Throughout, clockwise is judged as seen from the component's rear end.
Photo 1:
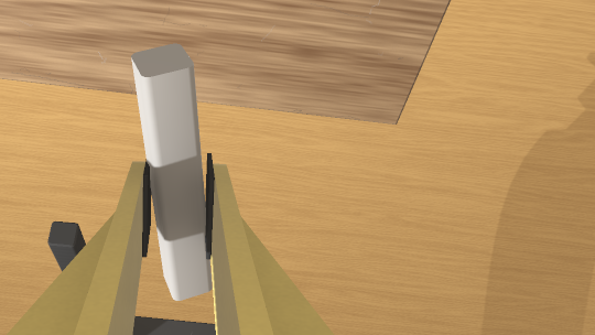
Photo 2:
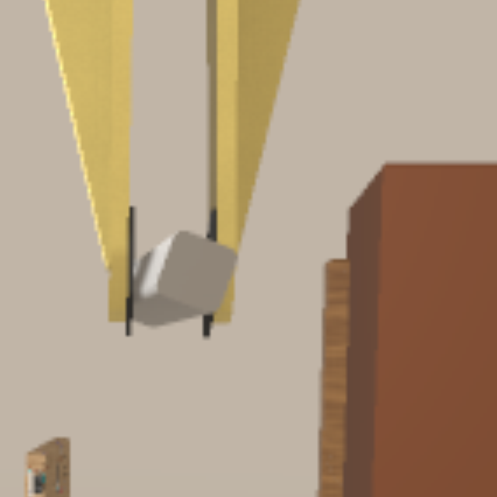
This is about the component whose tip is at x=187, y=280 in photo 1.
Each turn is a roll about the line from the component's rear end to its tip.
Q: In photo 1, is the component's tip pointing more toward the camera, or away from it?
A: Away
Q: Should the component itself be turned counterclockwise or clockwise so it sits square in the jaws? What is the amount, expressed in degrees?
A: 19 degrees clockwise
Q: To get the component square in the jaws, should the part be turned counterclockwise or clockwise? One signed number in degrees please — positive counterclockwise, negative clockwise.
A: -19
